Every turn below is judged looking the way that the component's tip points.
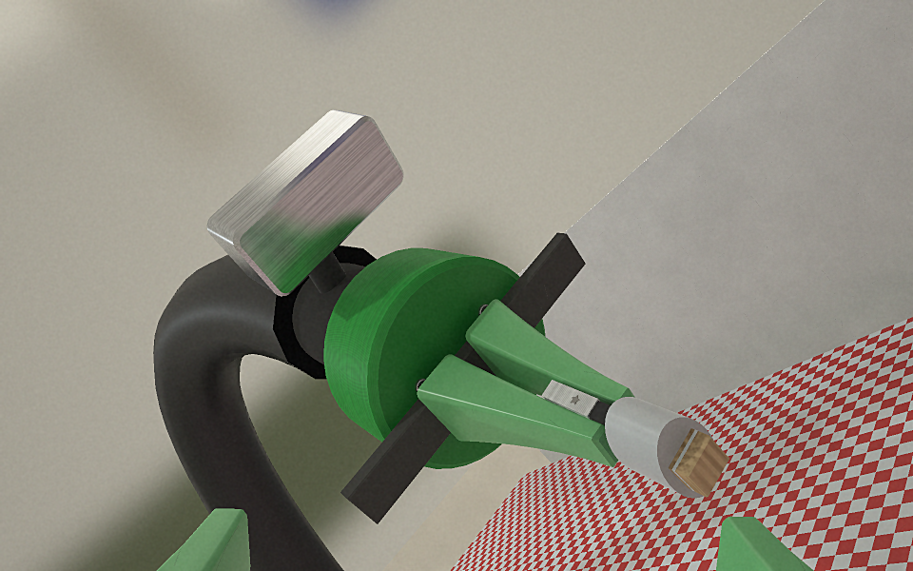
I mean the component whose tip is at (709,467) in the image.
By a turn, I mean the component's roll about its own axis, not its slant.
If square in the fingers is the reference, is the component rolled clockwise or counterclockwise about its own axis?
clockwise
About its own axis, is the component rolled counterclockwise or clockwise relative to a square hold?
clockwise
